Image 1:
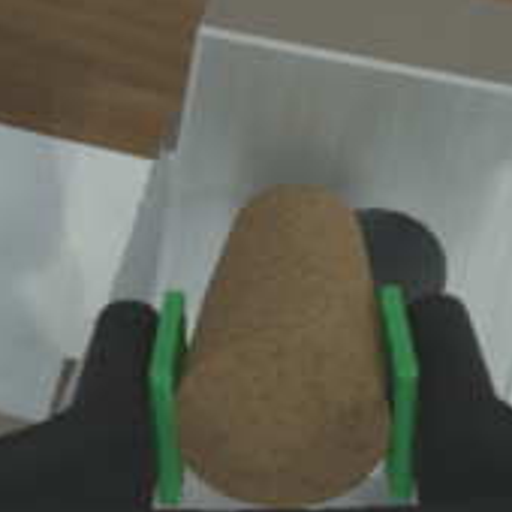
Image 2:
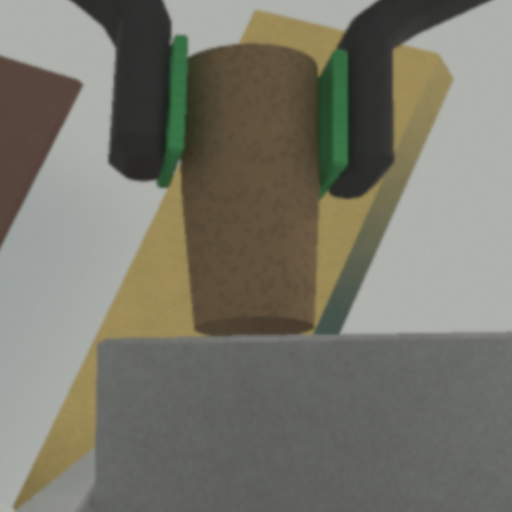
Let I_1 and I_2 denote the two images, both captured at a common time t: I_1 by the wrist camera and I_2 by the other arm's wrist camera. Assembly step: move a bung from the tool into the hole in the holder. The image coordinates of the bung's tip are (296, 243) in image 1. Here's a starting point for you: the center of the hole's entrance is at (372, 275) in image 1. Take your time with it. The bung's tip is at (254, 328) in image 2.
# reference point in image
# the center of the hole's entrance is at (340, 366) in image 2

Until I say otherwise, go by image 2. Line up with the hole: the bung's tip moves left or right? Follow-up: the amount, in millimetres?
10.0 mm right
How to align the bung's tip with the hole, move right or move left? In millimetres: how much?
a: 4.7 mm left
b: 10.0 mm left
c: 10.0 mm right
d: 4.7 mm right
c
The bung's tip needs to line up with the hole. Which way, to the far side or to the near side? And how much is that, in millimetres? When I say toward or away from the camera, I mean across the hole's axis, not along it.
5.4 mm to the near side
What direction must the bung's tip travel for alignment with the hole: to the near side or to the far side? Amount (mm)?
5.4 mm to the near side
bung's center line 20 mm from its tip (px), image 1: (287, 341)
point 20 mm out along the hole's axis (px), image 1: (378, 371)
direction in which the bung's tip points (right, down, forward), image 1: [0.07, -0.25, 0.97]
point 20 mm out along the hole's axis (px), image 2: (333, 199)
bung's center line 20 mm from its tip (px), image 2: (249, 170)
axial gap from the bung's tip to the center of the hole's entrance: 5.6 mm
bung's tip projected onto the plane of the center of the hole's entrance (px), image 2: (255, 375)
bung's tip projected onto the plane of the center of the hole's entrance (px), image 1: (297, 220)
